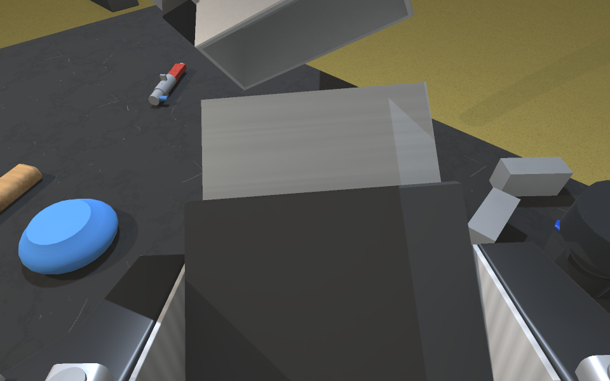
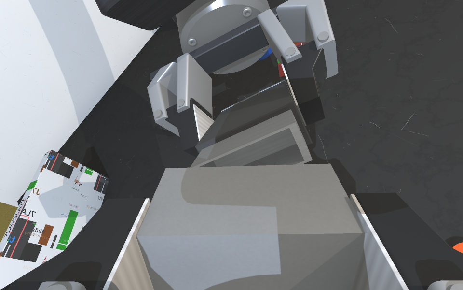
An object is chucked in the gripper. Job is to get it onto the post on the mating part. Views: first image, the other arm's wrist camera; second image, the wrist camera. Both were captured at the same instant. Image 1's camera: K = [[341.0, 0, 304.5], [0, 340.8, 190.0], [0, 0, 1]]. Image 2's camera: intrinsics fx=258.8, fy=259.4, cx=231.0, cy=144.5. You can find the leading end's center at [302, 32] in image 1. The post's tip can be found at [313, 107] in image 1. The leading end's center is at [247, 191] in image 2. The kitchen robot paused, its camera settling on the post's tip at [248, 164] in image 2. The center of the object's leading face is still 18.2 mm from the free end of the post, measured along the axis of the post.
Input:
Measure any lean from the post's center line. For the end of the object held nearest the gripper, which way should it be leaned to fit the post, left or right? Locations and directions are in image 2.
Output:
left
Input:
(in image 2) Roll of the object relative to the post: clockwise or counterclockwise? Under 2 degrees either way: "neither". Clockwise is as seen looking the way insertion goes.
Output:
Clockwise
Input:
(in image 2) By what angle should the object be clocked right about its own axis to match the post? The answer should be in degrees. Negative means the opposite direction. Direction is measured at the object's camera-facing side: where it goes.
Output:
-25
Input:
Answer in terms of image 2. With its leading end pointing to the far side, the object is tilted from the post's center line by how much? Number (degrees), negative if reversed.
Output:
-8
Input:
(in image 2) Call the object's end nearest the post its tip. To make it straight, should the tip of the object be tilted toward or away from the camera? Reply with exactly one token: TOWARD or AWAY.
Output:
AWAY
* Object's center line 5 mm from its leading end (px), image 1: [300, 15]
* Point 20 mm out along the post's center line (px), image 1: [306, 23]
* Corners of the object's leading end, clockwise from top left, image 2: [166, 167], [330, 163], [322, 212], [176, 215]
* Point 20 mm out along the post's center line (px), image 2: [242, 193]
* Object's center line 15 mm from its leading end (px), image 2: [248, 230]
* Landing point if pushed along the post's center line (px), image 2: [251, 165]
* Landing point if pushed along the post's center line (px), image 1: [308, 109]
